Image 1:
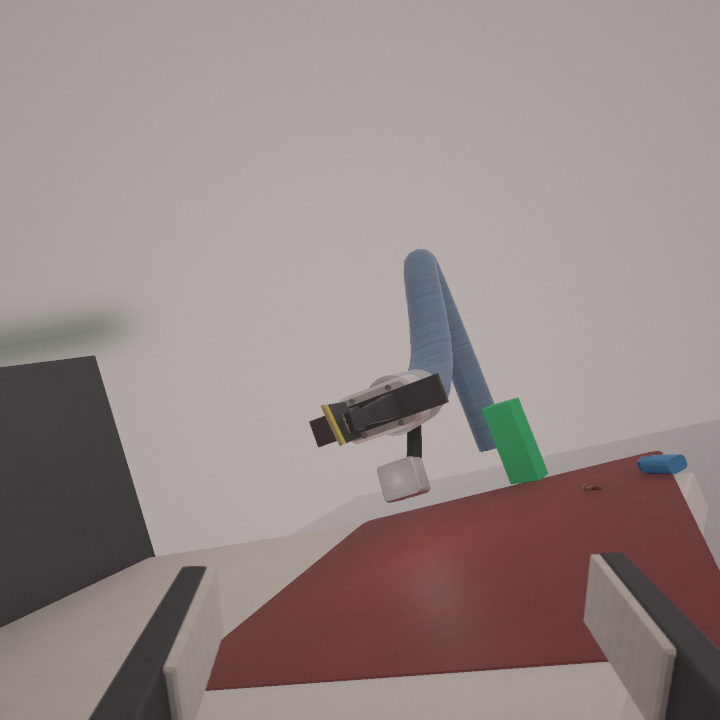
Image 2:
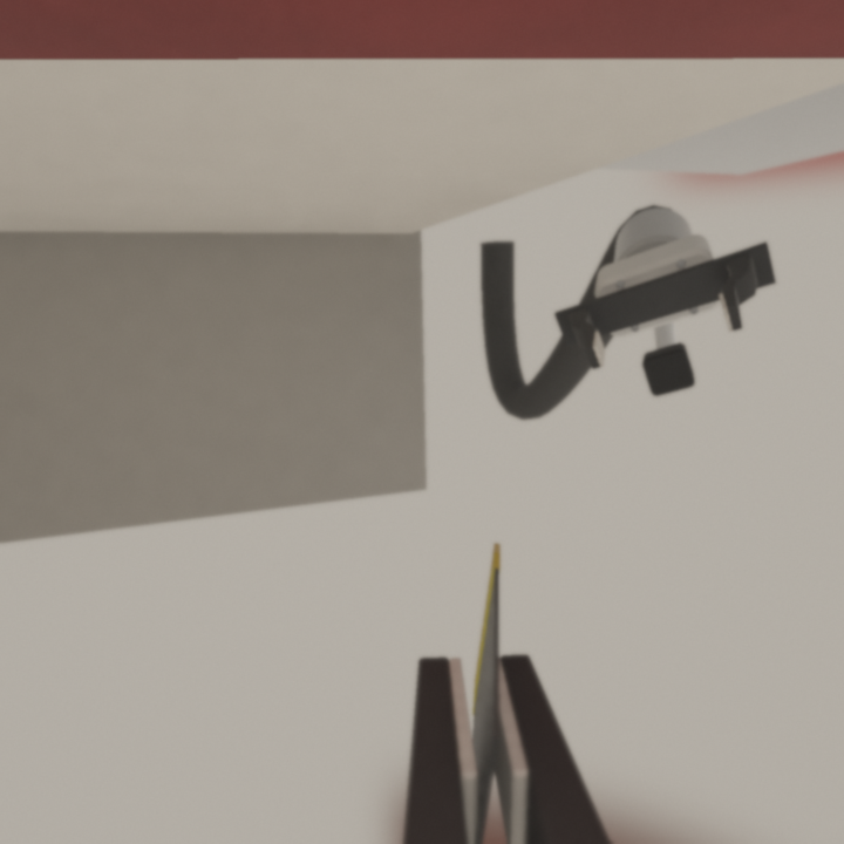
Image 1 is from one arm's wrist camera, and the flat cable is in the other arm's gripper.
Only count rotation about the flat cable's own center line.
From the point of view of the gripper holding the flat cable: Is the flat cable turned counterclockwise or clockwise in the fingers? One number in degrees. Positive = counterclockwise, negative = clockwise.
-7.2
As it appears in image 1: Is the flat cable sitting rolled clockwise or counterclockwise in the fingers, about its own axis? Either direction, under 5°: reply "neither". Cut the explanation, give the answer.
counterclockwise
